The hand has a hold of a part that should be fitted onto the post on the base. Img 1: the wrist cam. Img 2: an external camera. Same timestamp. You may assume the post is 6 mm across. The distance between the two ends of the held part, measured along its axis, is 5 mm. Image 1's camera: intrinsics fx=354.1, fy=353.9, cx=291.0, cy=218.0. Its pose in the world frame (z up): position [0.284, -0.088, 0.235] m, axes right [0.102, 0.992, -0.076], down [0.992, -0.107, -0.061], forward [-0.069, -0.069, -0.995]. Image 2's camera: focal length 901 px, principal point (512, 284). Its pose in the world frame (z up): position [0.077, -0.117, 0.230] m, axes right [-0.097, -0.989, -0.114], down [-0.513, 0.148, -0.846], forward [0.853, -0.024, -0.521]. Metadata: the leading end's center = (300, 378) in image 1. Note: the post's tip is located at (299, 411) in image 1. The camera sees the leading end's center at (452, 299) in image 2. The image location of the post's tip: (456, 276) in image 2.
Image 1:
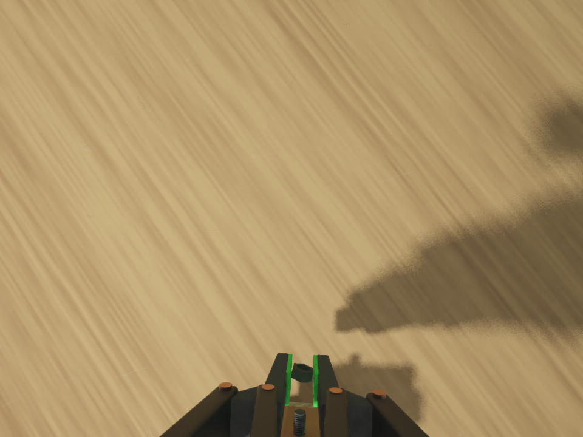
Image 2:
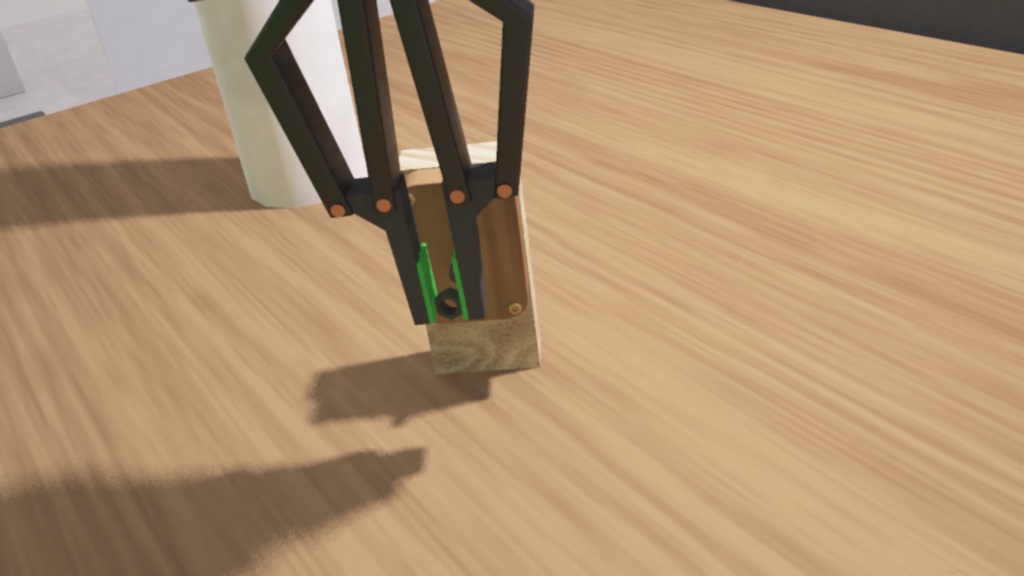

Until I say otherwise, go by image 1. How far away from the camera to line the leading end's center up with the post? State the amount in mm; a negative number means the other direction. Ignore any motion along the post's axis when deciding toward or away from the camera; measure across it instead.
+0.2
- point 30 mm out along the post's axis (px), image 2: (449, 322)
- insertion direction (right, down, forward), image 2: [0.04, -0.53, 0.85]
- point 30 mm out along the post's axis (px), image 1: (301, 347)
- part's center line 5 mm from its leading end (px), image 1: (303, 367)
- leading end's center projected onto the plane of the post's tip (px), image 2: (456, 276)
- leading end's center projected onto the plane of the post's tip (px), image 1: (299, 411)

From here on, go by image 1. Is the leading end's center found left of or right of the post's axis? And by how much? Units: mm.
0.0 mm
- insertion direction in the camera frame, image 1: [-0.03, 1.00, -0.06]

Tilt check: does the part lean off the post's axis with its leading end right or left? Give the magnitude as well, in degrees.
12.6° left

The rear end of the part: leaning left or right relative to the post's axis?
right
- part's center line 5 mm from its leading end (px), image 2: (448, 307)
